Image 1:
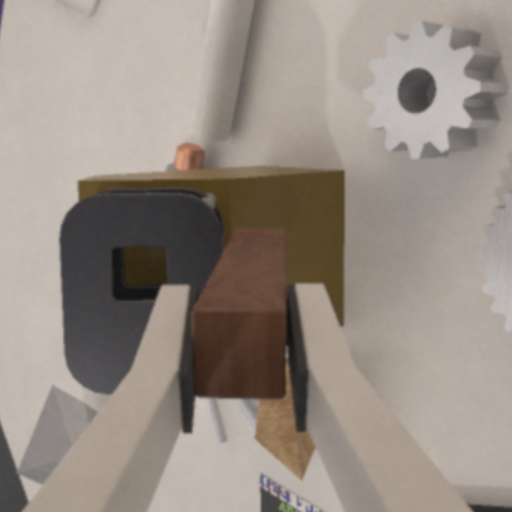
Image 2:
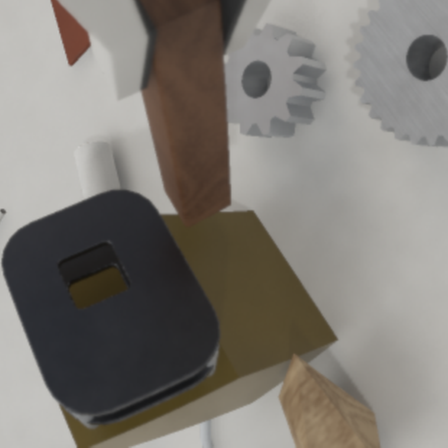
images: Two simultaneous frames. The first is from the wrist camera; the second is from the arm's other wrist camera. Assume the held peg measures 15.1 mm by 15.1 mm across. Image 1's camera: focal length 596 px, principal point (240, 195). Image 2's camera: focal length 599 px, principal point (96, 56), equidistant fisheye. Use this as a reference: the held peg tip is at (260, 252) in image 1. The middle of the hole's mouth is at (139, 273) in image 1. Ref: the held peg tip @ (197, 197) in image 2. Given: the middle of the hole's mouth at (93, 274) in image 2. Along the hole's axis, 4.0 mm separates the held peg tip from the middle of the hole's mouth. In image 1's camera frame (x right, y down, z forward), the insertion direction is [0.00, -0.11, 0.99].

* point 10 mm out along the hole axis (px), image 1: (133, 282)
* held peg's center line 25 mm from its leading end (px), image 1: (256, 272)
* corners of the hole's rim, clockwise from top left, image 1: (110, 246), (166, 246), (168, 300), (112, 301)
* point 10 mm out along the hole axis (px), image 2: (88, 260)
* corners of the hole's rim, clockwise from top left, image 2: (55, 261), (108, 238), (132, 286), (76, 311)
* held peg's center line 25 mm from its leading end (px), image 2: (191, 151)
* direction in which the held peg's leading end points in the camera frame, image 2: [0.20, 0.65, 0.73]
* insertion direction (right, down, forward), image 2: [0.13, 0.68, 0.72]
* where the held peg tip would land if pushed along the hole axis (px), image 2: (197, 203)
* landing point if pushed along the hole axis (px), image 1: (259, 250)

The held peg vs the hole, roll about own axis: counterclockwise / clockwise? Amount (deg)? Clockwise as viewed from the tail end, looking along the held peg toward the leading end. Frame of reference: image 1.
0°

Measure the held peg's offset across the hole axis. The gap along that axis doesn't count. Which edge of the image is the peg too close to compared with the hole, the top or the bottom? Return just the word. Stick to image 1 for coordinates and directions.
top

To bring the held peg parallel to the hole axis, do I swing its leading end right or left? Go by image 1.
left

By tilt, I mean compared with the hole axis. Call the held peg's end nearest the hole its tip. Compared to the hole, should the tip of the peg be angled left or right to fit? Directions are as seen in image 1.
Left.

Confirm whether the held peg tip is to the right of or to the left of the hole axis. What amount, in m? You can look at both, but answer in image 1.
0.0362 m right

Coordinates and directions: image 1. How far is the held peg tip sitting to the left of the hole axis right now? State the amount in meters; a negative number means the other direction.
-0.0362

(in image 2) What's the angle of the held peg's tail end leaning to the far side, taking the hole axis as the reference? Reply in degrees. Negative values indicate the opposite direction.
-1

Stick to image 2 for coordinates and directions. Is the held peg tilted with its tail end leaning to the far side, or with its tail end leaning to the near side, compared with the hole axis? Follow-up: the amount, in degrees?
1° to the near side
